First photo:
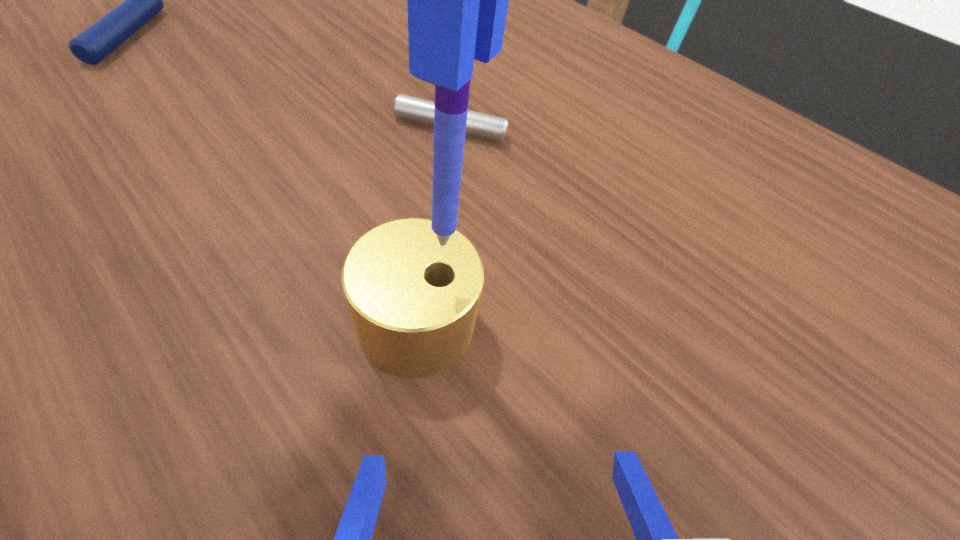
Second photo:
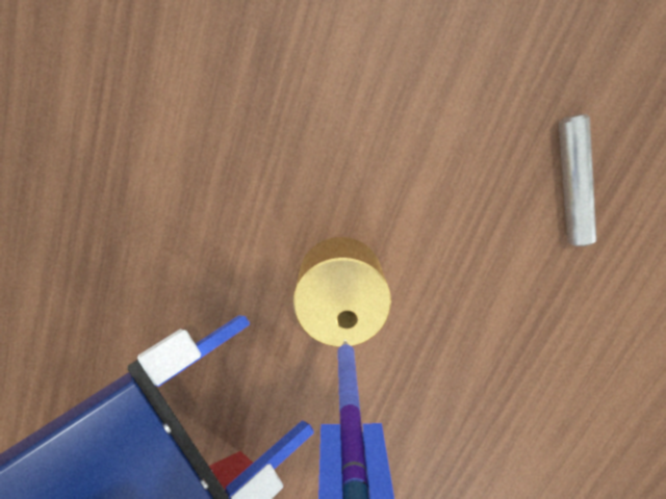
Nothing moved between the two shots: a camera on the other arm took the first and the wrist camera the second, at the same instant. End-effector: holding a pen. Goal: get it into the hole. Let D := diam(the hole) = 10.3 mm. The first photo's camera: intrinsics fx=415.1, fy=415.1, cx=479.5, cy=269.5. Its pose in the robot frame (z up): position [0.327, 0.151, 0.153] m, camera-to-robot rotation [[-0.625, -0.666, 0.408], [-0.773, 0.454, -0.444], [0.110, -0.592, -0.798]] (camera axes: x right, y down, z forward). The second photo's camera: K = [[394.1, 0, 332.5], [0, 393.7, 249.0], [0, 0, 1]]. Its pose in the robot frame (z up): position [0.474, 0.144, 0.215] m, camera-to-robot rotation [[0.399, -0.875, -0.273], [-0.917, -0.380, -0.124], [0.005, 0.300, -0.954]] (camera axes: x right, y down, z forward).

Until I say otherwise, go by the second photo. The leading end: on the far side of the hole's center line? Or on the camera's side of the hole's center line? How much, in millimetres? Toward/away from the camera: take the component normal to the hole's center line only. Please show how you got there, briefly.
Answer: The second photo: leading end at [345, 340], hole at [347, 320]
The first photo: leading end at [442, 247], hole at [439, 273]
Let g be the gap along the axis, d the offset away from the second photo's camera, and s the offset to the right in the second photo
s ≈ -1.7 mm
In the second photo it looks 9.0 mm out along the axis: 0.47 g + 0.89 d + 0.01 s = 9.0
In the first photo it looks 8.0 mm out along the axis: 0.59 g - 0.33 d + 0.74 s = 8.0
Solving: g = 16.5 mm, d = 1.4 mm
So: 1.4 mm to the far side
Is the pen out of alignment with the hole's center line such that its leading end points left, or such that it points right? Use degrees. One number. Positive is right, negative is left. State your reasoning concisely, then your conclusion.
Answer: Leading end at [345, 340]
50 mm back along its center line: [350, 417]
If it were straight, that would be at [350, 417]
The difference has a component of 0.0 px right
At about 2.96 px/mm, that's 0.0 / 2.96 = 0.0 mm
Its back end leans asin(0.0 / 50) = 0° that way
So: 0
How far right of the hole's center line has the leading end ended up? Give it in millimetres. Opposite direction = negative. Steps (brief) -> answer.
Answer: Leading end at [345, 340], hole at [347, 320]
Gap along the axis ≈ 16.6 mm
Pushed straight in, it lands at [344, 322]
Its miss has a component of 3.4 px left
Scale that way ≈ 2.01 px/mm
Offset = 3.4 / 2.01 = 1.7 mm
So: -1.7
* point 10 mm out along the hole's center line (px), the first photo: [440, 255]
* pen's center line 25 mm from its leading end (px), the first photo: [446, 186]
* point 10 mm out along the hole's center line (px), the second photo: [348, 330]
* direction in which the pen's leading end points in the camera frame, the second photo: [0.00, -0.30, 0.95]
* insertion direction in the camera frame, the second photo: [0.00, -0.30, 0.95]
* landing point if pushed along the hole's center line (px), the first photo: [440, 279]
